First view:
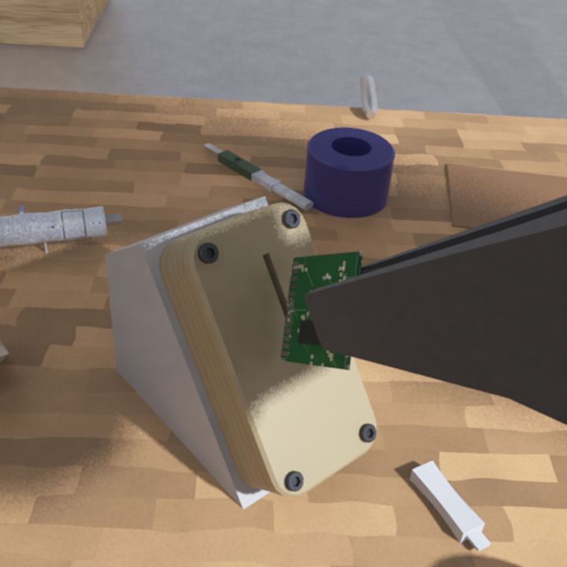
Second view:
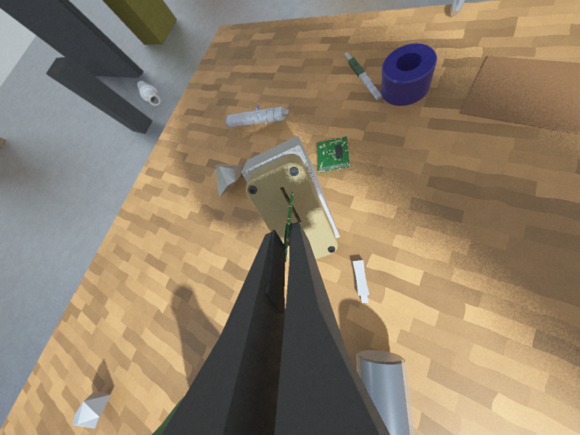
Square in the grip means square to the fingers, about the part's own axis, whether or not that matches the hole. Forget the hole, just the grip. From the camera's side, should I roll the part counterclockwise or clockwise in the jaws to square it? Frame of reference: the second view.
counterclockwise
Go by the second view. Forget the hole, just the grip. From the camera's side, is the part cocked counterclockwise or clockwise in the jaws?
clockwise
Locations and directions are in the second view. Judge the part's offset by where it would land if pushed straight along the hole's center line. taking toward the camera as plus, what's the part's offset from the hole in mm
-2 mm
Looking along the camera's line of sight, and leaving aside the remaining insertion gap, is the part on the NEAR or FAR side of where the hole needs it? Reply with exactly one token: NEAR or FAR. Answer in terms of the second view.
FAR
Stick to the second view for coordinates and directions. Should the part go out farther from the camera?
No
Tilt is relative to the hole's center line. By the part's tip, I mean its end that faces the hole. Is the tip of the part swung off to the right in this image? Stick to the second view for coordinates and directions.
Yes.
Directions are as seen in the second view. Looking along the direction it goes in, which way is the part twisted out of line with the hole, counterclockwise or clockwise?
It's twisted 30° clockwise out of line.
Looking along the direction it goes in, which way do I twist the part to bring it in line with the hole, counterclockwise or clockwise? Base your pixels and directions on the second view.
Twist it 30° counterclockwise.
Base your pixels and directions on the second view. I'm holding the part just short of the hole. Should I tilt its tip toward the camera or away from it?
Away from the camera.
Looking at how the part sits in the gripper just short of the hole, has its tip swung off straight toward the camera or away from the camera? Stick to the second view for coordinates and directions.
Its tip has swung 3° toward the camera.
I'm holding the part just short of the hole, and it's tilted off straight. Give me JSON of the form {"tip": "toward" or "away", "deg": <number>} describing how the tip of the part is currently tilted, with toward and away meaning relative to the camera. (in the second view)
{"tip": "toward", "deg": 3}
